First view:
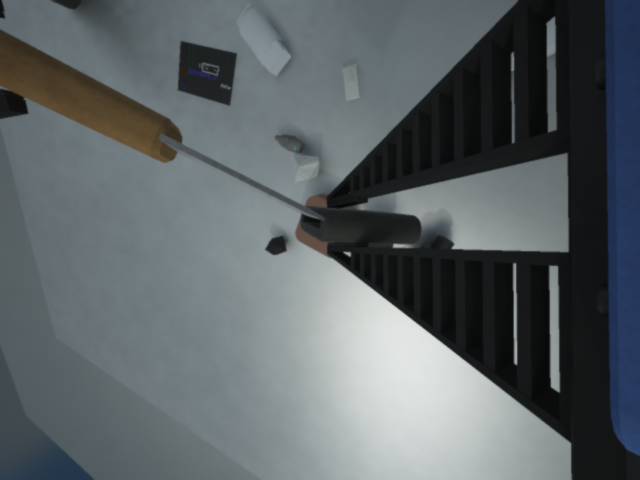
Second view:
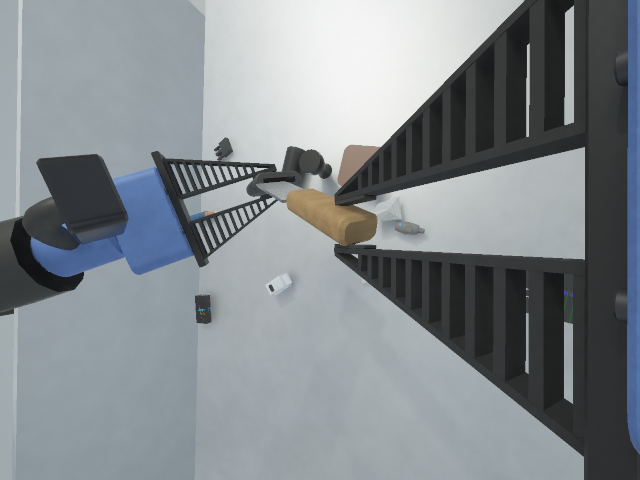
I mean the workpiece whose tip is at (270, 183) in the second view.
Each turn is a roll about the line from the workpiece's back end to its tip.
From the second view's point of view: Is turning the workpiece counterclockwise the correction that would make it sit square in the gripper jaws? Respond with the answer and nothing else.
No

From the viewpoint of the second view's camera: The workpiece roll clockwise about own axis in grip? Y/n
No

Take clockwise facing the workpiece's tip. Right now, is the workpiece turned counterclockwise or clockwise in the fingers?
Clockwise

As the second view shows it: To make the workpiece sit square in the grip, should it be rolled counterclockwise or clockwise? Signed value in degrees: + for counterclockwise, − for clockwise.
-12
